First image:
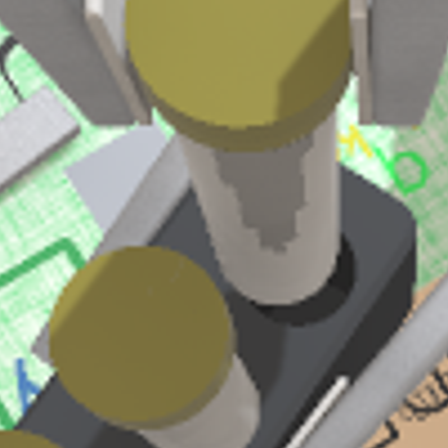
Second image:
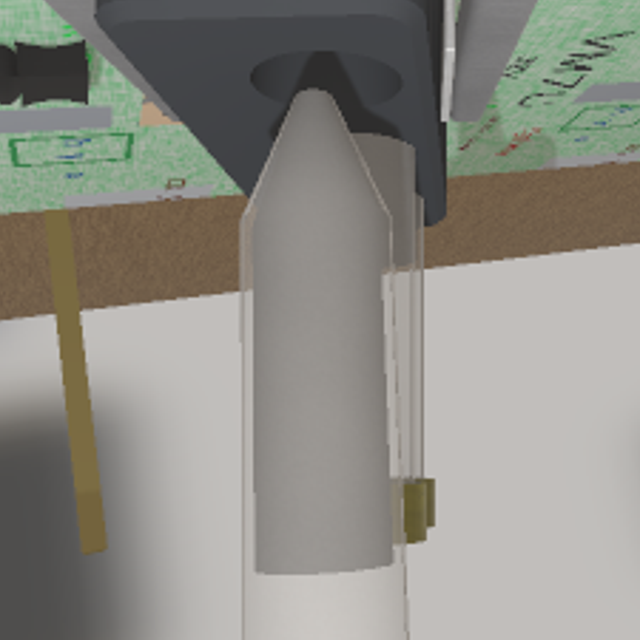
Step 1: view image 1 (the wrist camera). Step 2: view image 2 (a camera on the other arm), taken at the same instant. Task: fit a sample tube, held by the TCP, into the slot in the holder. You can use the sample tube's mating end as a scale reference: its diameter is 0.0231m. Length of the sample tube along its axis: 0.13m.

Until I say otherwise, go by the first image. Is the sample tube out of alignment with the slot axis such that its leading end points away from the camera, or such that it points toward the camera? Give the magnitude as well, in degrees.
2° away
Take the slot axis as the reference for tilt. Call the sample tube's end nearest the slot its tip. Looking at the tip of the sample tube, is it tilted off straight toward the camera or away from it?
Away
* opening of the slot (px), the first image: [299, 270]
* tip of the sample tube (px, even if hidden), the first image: [281, 271]
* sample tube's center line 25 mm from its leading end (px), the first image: [276, 240]
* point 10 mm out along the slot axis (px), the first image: [295, 257]
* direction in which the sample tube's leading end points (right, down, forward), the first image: [-0.04, 0.24, 0.97]
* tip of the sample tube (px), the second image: [313, 96]
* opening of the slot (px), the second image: [327, 82]
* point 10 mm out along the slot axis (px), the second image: [325, 143]
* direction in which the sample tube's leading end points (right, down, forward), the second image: [-0.05, -0.97, 0.23]
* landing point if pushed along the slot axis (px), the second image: [314, 89]
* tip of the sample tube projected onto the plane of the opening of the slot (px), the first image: [282, 273]
